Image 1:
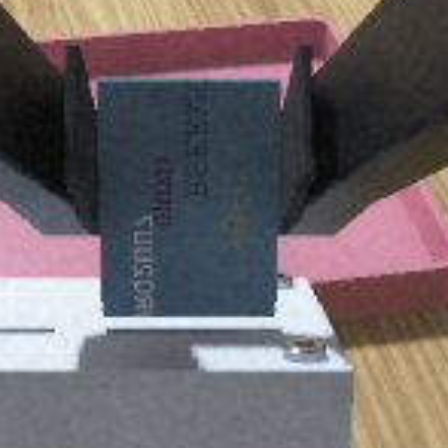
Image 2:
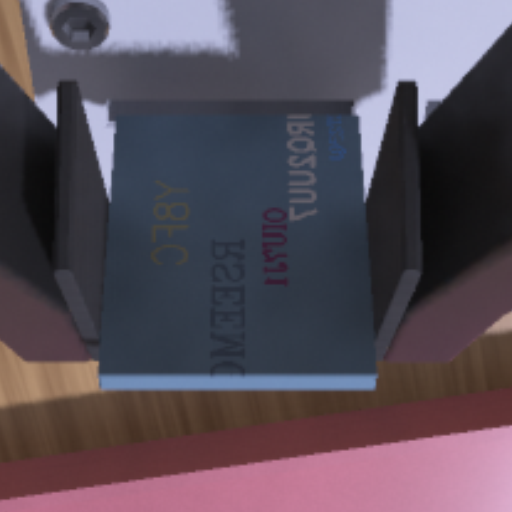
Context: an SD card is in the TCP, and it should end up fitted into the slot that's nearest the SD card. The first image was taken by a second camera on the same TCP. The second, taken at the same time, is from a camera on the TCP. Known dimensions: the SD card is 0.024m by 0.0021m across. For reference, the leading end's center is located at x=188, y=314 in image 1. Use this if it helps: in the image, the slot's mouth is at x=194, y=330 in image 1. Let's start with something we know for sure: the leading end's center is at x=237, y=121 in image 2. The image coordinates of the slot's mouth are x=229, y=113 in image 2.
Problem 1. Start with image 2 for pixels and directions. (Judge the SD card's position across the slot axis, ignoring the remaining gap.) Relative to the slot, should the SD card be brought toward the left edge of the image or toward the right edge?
It should be brought toward the left edge.
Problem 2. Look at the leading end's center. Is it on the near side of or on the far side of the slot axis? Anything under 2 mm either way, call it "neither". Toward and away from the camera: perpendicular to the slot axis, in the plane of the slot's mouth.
neither
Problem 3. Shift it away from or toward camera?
Away
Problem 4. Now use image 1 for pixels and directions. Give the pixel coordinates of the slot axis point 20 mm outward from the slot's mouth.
x=194, y=188
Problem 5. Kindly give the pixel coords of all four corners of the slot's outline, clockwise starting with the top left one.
x=106, y=327, x=281, y=327, x=283, y=333, x=105, y=333
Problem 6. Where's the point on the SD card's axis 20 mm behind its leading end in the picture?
x=188, y=170
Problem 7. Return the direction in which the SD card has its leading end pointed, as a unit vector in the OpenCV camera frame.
[0.00, 0.97, 0.24]
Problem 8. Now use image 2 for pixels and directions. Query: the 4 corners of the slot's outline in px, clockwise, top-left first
x=105, y=102, x=353, y=102, x=351, y=124, x=108, y=124
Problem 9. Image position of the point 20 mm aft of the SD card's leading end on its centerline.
x=237, y=276
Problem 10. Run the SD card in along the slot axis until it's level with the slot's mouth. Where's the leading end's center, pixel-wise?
x=237, y=103
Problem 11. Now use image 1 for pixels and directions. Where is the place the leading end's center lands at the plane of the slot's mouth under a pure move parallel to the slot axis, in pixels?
x=188, y=332
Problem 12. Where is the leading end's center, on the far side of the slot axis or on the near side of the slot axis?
near side
